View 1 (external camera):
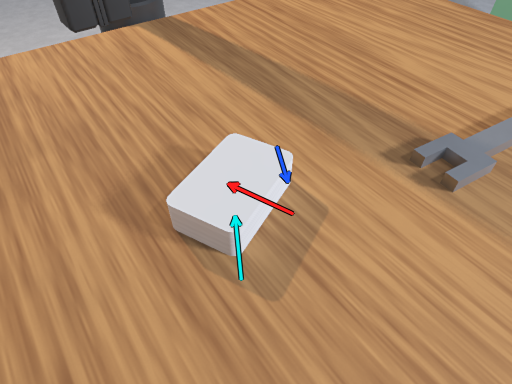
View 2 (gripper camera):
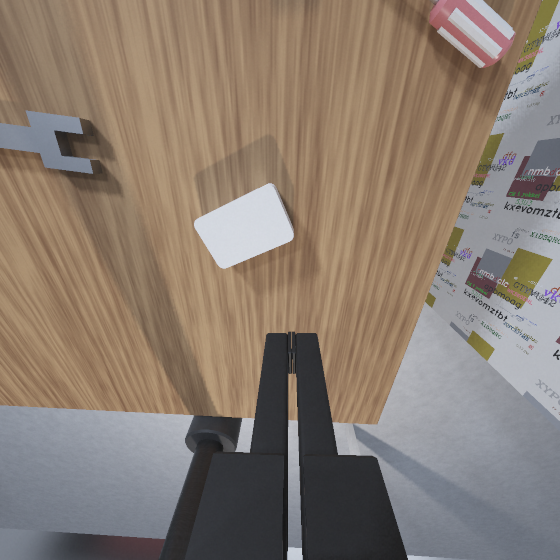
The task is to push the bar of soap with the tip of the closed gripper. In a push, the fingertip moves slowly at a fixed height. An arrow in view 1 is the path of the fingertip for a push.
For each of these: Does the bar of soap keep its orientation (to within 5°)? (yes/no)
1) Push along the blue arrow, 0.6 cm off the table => no
